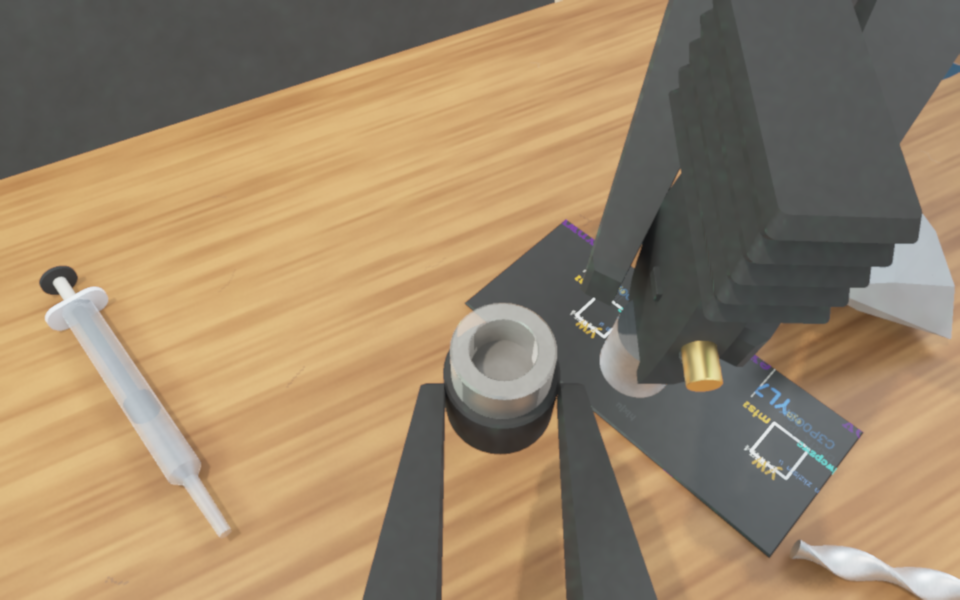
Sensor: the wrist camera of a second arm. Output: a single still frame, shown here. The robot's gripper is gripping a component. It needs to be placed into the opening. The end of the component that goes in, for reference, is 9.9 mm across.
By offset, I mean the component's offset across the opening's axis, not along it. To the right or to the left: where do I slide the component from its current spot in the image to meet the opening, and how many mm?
To the left, 19.4 mm

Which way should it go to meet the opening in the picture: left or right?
Left

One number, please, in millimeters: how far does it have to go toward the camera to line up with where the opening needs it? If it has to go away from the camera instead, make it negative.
-5.6 mm

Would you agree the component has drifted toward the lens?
Yes

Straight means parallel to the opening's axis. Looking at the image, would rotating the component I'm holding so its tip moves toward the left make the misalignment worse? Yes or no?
Yes

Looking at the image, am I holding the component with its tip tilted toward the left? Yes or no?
Yes

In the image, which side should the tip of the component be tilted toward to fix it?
Right
